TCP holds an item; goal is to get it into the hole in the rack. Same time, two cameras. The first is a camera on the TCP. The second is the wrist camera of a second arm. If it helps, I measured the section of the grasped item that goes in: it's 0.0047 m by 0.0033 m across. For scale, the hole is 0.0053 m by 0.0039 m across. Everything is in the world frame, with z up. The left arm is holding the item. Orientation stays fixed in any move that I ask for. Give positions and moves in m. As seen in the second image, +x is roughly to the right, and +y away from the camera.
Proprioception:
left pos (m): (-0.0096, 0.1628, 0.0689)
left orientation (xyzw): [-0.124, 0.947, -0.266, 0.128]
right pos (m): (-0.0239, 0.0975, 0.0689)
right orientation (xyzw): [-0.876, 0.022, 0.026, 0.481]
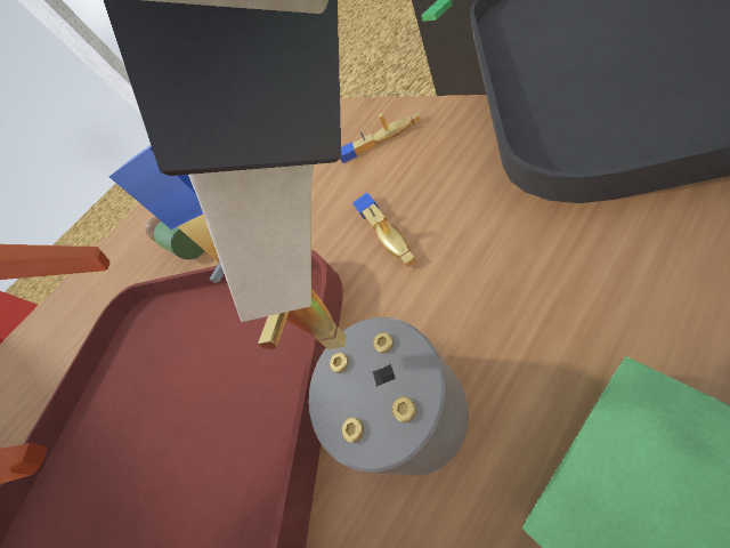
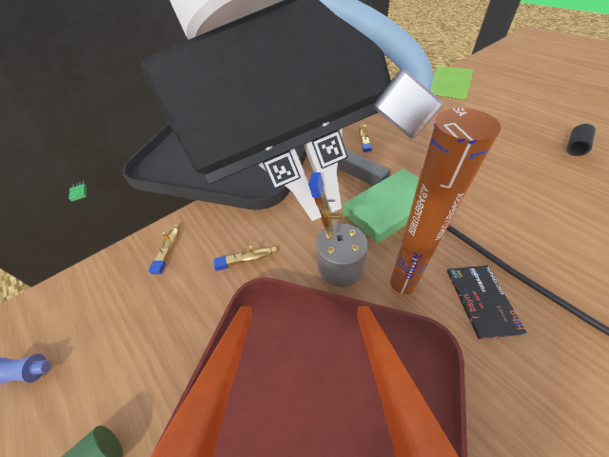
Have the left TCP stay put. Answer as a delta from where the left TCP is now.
(0.0000, 0.0000, 0.0000)
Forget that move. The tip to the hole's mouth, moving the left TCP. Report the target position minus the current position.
(0.0072, 0.0060, -0.0117)
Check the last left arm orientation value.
[-0.124, 0.947, -0.266, 0.128]
